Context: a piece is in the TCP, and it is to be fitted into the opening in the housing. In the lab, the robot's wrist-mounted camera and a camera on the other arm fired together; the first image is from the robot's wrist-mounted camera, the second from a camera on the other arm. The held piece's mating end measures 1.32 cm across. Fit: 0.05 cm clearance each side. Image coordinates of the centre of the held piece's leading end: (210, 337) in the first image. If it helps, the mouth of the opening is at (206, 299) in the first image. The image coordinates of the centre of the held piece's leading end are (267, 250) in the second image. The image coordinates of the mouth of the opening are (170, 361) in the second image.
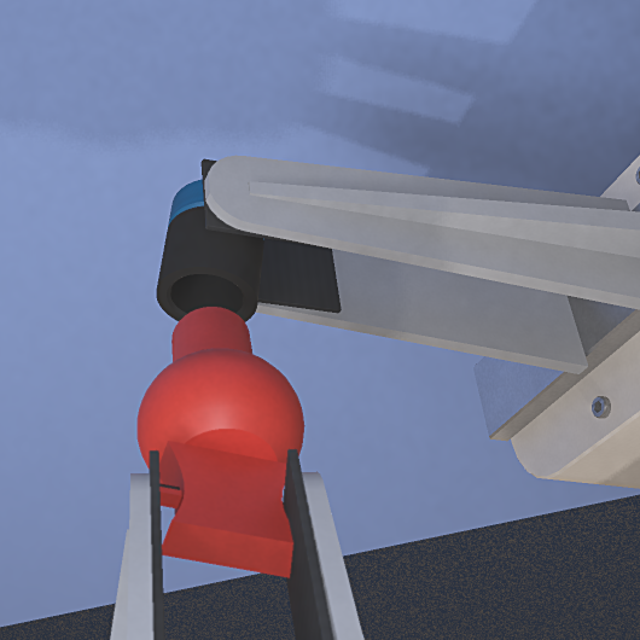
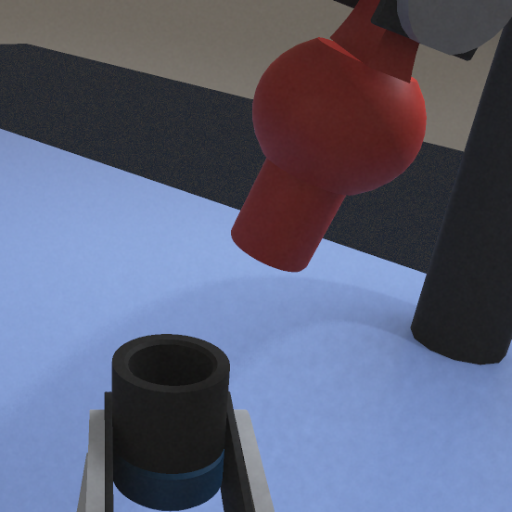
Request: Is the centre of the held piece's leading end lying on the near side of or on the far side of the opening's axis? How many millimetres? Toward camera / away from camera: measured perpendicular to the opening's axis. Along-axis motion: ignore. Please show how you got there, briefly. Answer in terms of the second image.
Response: The second image: tip at (267, 250), opening at (170, 361)
The first image: tip at (210, 337), opening at (206, 299)
Let g be the gap along the axis, d the offset away from the second image's camera, and s the offset to the right in the second image
s ≈ 14.5 mm
In the second image it looks 18.3 mm out along the axis: 0.87 g + 0.49 d - 0.03 s = 18.3
In the first image it looks 1.6 mm across the axis (right is positive): -0.93 d + 0.37 s = 1.6
Solving: g = 19.3 mm, d = 4.0 mm
Answer: Far side, 4.0 mm
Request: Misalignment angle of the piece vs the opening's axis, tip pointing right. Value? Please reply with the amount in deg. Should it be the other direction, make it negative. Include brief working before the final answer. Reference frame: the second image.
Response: Tip at (267, 250)
30 mm back along its center line: (359, 74)
If it were straight, that would be at (283, 58)
The difference has a component of 76.9 px right
At about 7.12 px/mm, that's 76.9 / 7.12 = 10.8 mm
Its tail end leans asin(10.8 / 30) = 21° that way, so its tip points left
Answer: -21
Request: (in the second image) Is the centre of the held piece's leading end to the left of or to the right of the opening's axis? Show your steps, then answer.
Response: Tip at (267, 250), opening at (170, 361)
Gap along the axis ≈ 19.2 mm
Pushed straight in, it lands at (258, 355)
Its miss has a component of 87.3 px right
Scale that way ≈ 6.03 px/mm
Offset = 87.3 / 6.03 = 14.5 mm
Answer: Right
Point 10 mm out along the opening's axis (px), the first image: (200, 341)
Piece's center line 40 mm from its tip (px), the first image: (228, 507)
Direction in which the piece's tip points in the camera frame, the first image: [0.00, -0.55, 0.83]
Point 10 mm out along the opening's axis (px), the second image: (172, 307)
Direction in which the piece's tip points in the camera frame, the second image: [-0.35, 0.84, 0.42]
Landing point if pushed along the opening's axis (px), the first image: (222, 251)
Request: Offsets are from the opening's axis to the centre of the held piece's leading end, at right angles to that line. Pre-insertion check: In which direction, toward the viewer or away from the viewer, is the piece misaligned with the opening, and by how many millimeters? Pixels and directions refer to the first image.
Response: Toward the viewer, 15.0 mm
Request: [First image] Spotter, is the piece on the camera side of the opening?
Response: Yes
